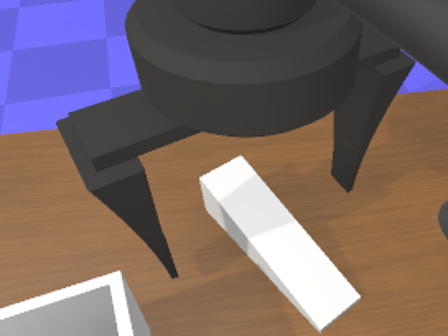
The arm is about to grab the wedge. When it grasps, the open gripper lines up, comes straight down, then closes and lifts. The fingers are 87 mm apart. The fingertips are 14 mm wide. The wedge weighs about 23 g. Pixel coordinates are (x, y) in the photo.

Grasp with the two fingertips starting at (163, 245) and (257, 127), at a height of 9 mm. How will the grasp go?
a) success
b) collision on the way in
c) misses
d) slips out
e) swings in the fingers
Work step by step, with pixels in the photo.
Way in: clear.
The fingers overlap it by 15 mm from their tips.
They meet a corner or a slope.
That's too steep for friction to hold.
Answer: d
